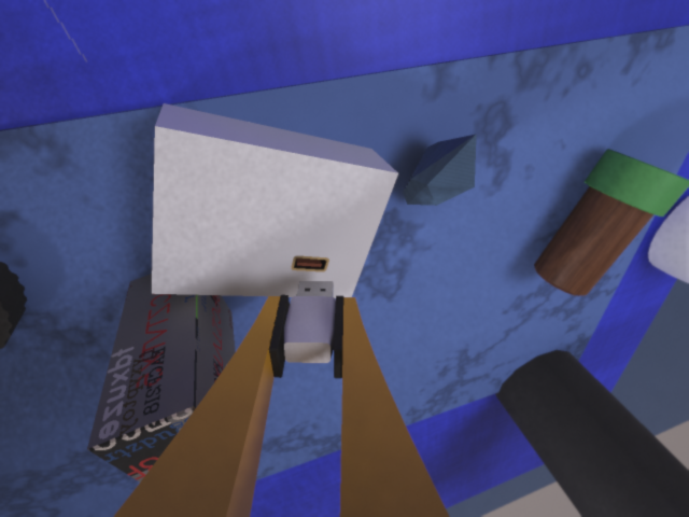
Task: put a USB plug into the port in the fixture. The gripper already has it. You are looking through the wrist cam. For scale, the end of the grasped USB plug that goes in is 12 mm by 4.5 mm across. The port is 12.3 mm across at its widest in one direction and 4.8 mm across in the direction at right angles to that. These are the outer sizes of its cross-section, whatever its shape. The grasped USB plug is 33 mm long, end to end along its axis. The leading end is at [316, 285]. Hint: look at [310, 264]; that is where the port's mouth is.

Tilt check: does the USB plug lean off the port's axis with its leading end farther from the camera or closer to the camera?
farther

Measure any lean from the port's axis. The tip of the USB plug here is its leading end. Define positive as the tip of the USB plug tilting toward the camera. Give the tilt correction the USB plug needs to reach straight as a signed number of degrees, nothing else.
11

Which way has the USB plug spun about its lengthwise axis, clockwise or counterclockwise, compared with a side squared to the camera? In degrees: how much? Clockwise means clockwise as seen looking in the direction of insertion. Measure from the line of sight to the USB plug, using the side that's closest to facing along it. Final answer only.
8° counterclockwise

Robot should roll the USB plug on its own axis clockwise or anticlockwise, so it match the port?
clockwise

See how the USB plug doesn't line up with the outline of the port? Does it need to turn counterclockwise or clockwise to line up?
clockwise

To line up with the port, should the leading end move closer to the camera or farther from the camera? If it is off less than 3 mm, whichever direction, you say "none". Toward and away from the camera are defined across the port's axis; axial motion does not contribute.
none

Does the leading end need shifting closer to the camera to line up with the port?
yes
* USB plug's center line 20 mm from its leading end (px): [311, 322]
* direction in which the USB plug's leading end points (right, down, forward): [0.01, -0.49, 0.87]
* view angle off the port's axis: 38°
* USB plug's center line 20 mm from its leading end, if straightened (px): [332, 325]
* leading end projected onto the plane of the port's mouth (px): [310, 269]
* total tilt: 19°
